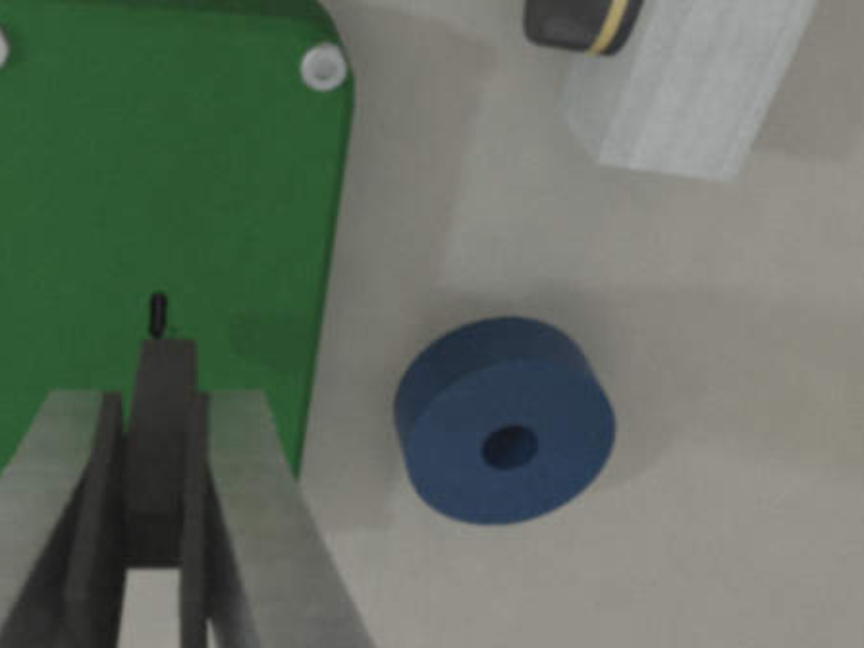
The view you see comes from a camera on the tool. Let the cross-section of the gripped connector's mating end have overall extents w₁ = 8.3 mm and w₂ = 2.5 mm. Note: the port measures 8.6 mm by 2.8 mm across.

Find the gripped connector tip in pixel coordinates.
(171, 349)
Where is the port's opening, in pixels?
(158, 315)
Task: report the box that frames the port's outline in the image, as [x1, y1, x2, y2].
[148, 292, 167, 338]
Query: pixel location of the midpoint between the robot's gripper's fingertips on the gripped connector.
(159, 470)
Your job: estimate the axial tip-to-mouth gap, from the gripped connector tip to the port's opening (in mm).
8.1 mm
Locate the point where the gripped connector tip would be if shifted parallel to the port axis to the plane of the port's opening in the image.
(172, 321)
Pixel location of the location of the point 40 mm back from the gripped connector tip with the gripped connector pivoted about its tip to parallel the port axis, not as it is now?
(169, 523)
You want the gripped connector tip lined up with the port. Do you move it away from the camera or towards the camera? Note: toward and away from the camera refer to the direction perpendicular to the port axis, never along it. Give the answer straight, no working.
towards
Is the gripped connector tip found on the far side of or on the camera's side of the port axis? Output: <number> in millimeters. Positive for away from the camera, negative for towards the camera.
+1.0
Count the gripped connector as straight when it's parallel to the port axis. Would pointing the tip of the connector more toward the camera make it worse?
No
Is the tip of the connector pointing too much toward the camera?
No
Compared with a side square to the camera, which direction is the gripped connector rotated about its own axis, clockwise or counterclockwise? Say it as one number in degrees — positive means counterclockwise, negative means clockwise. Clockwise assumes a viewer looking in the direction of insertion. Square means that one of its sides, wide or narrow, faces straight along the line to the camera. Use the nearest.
+6.7
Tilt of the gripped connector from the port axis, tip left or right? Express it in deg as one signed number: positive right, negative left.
+2.4
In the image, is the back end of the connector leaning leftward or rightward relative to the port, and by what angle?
Leftward, 2.4°
